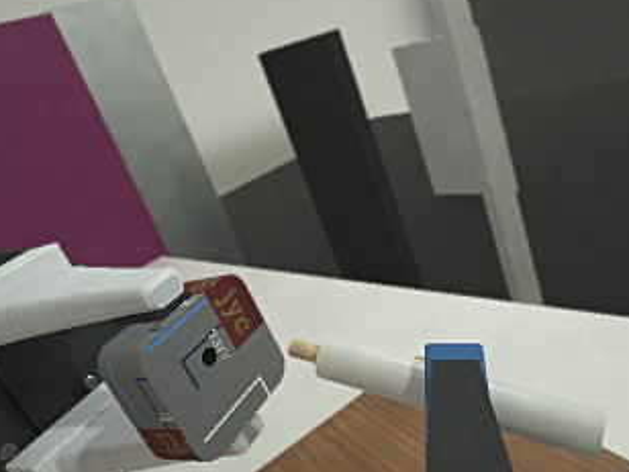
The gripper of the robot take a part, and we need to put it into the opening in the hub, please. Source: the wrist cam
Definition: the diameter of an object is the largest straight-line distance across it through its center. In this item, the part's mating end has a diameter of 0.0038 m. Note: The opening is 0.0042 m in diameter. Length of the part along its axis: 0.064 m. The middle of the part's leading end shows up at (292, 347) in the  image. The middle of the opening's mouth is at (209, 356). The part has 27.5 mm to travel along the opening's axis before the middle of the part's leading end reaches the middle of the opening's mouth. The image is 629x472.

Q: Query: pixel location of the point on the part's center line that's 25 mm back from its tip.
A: (400, 377)

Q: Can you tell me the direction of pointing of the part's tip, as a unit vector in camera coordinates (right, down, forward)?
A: [-0.93, -0.17, 0.34]

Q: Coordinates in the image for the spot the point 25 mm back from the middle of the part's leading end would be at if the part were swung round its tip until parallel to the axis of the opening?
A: (390, 340)

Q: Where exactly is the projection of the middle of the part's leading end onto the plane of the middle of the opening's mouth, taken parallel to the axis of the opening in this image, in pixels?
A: (205, 353)

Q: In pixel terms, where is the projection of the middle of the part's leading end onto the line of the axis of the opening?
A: (296, 351)

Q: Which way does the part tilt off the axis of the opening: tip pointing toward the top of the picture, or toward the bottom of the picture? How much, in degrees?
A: 17° up

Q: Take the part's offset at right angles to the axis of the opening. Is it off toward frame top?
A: Yes

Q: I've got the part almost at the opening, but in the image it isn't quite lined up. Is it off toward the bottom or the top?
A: top

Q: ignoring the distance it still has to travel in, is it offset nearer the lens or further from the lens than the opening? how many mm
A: nearer the lens, 1.1 mm

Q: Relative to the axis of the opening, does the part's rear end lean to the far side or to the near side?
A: Far side

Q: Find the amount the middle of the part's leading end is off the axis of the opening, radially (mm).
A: 1.4
